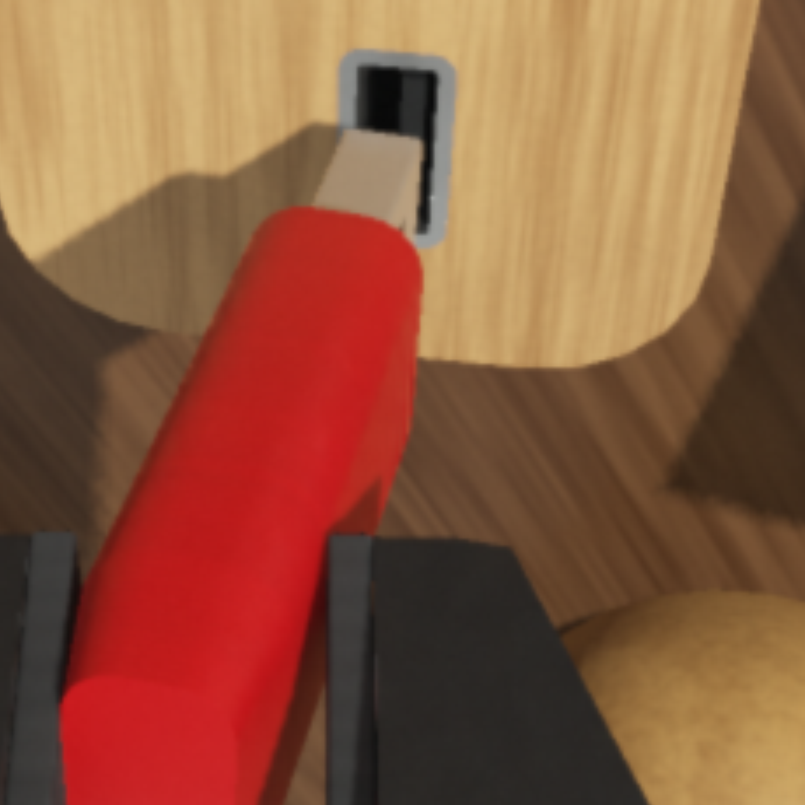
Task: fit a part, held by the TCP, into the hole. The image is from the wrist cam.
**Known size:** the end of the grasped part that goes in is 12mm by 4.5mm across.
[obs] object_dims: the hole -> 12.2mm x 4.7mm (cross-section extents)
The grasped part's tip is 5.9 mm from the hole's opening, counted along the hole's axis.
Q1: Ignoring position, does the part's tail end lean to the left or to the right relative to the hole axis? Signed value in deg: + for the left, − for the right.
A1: 6
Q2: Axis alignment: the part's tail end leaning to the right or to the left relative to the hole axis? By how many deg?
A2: Left, 6 deg
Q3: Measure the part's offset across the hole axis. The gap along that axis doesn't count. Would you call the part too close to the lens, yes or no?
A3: No
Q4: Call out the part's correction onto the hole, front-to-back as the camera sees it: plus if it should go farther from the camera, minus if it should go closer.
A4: -0.6 mm
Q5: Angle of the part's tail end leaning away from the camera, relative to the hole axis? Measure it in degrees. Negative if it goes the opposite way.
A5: -10
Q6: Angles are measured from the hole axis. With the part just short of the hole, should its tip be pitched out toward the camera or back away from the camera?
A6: Out toward the camera
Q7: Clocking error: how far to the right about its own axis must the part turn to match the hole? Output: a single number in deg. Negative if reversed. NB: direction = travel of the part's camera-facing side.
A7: 0
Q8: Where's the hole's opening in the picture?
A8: (394, 151)
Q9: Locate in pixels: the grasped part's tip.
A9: (377, 225)
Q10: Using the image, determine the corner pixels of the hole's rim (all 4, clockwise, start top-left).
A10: (357, 62), (439, 70), (429, 235), (352, 227)
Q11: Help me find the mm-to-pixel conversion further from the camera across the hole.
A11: 13.4
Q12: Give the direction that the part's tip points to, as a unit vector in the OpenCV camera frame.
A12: [0.22, -0.63, 0.74]
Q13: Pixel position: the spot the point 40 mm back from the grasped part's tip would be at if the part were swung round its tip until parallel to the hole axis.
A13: (279, 780)
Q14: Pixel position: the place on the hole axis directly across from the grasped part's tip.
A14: (382, 217)
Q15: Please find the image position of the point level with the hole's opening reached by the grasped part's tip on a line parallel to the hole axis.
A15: (389, 159)
